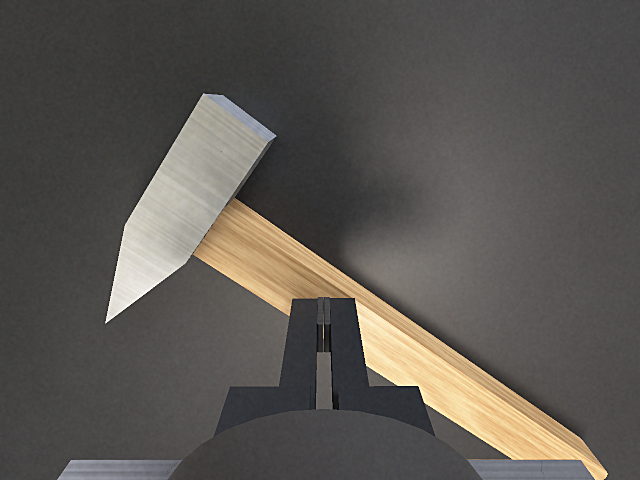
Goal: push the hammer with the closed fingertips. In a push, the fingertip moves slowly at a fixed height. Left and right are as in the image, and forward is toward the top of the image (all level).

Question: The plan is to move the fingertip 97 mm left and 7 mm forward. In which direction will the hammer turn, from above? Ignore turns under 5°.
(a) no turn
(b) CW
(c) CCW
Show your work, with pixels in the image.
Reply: The push goes from (323, 310) to (67, 294).
In the image, it goes mostly left.
The center of mass is at (225, 227). Projected to the push's height, it's at (220, 233).
The push's line passes below the center of mass.
Pushing left, below the center of mass, turns it clockwise.
Answer: b

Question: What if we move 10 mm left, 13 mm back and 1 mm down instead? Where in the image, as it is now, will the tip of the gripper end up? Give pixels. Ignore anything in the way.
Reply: (298, 338)

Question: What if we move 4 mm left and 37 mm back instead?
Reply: (313, 386)

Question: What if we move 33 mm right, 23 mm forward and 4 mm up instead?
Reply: (419, 258)

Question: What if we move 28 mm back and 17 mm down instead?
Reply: (323, 343)

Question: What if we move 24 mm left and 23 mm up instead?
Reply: (249, 347)

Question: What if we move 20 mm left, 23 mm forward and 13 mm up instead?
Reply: (263, 270)
